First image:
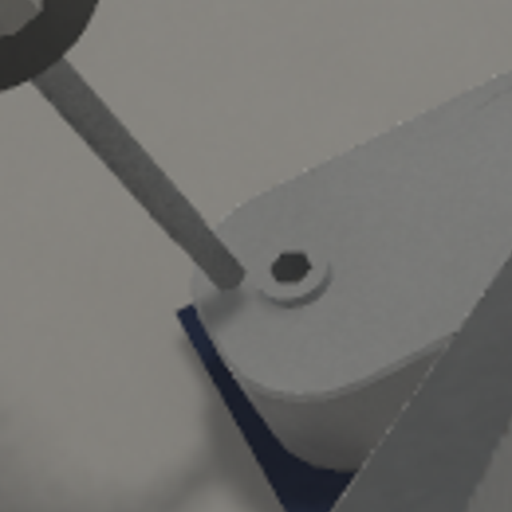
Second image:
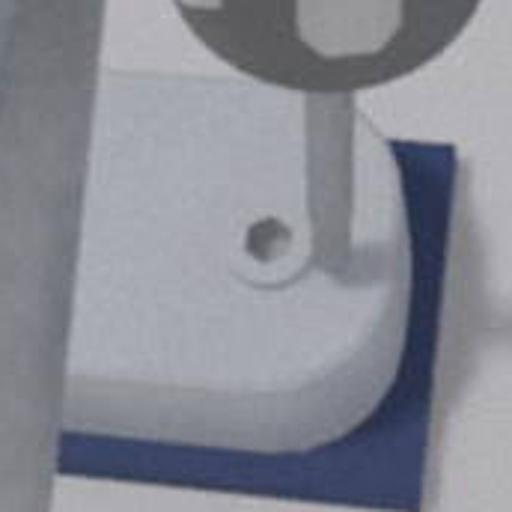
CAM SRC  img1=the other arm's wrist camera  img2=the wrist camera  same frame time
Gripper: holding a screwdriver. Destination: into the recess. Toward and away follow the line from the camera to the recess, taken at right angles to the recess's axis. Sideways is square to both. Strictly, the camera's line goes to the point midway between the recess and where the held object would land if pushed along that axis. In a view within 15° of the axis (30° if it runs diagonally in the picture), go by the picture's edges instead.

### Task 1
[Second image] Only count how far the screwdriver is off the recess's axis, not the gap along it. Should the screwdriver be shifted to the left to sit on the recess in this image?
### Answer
Yes
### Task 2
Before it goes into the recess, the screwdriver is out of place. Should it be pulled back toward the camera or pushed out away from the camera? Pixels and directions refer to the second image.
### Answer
Pushed out
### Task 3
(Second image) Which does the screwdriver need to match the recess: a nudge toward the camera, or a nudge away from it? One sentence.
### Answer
It needs a nudge away from the camera.
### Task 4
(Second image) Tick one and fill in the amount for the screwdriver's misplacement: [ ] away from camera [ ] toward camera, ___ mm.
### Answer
Toward camera, 3.5 mm
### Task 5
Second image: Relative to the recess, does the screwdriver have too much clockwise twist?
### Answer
No.
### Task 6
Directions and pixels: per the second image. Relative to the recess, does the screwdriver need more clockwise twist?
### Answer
Yes.
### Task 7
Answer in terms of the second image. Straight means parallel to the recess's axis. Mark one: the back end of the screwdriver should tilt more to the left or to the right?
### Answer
left
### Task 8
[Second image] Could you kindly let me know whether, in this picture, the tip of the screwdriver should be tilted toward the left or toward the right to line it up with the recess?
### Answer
The tip should be tilted toward the right.
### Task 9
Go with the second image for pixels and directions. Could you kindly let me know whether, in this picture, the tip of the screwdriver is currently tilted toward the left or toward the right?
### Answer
The tip is tilted toward the left.
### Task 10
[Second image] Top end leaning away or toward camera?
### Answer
toward
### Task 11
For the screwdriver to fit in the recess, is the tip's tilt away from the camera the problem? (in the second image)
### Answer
Yes
